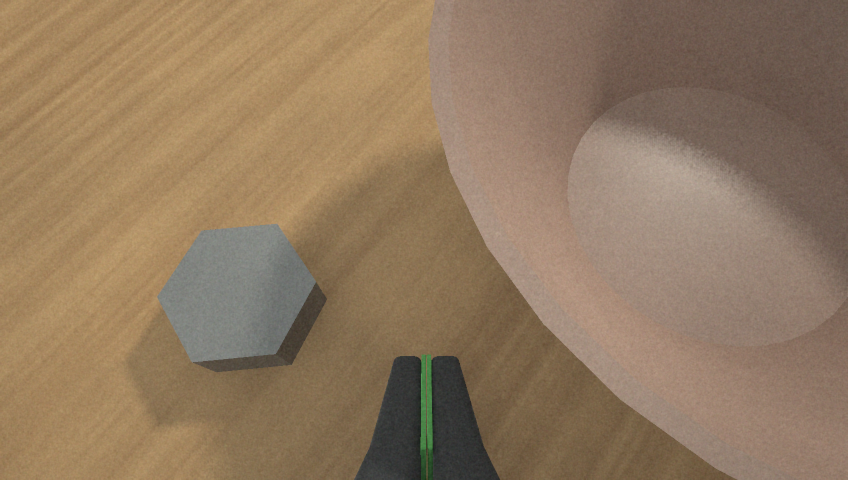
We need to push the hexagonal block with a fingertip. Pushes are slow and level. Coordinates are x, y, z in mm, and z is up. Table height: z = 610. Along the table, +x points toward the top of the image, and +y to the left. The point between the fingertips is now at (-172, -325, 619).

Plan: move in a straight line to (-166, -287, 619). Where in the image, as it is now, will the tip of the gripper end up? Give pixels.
(265, 351)

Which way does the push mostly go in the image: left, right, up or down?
left

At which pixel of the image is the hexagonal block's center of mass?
(246, 298)

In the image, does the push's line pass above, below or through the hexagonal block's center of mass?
Below it

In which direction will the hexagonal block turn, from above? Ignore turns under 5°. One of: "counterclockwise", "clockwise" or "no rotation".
clockwise

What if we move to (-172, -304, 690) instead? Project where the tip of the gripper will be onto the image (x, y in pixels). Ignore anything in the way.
(223, 285)

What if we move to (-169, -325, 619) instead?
(426, 365)

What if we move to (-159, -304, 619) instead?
(336, 322)
